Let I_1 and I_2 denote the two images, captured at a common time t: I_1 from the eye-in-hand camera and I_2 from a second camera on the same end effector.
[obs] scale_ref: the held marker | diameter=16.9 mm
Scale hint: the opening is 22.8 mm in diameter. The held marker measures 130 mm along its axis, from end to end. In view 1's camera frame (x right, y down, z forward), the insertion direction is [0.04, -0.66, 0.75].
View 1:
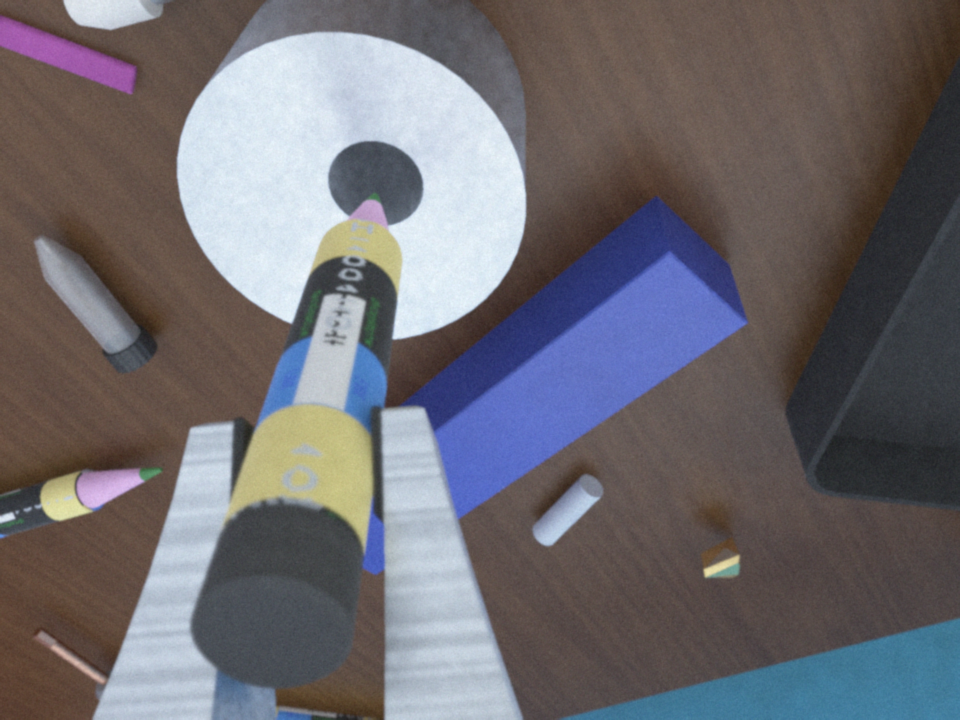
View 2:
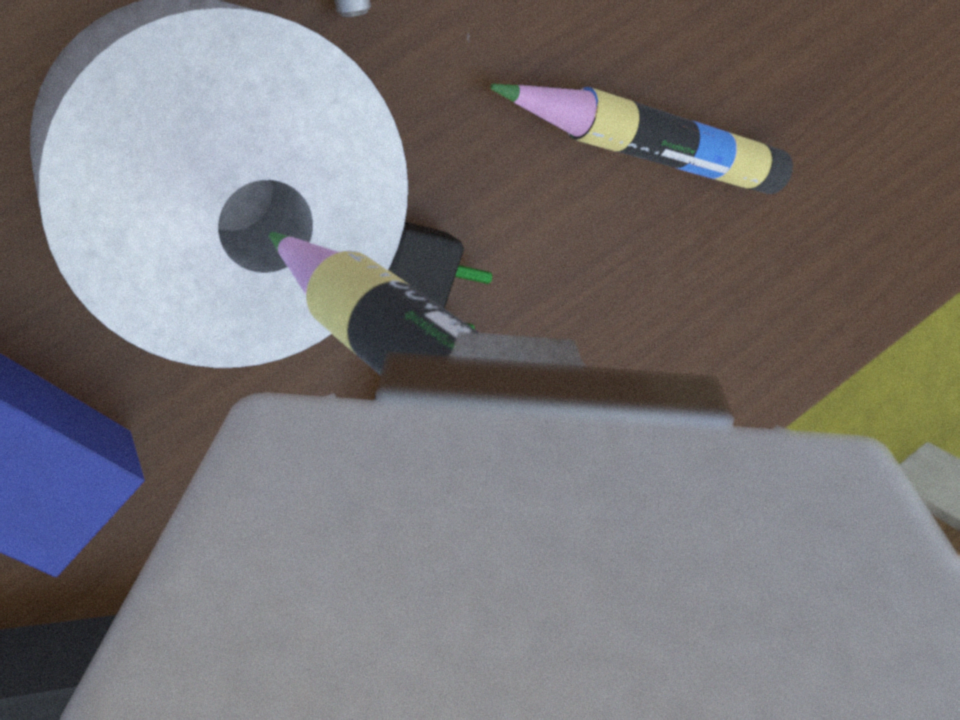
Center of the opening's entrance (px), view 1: (375, 185)
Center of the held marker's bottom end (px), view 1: (374, 196)
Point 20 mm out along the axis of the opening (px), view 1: (364, 230)
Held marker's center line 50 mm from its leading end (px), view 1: (352, 293)
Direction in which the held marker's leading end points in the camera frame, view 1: [-0.02, -0.53, 0.85]
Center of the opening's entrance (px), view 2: (266, 227)
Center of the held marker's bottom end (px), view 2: (272, 235)
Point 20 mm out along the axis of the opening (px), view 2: (290, 251)
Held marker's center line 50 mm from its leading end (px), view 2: (381, 318)
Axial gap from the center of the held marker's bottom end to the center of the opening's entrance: 5 mm
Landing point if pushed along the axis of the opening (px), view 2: (266, 229)
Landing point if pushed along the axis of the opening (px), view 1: (377, 185)
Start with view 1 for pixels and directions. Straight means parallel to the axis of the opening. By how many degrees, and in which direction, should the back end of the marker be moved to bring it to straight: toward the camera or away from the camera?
10°, away from the camera
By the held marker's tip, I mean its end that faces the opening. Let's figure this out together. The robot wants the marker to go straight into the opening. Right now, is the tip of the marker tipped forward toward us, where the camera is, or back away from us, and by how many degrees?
Back away from us, 10 degrees.
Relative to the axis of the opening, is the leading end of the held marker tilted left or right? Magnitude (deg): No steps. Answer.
0 degrees
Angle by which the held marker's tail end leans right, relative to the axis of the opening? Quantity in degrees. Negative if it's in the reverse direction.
0
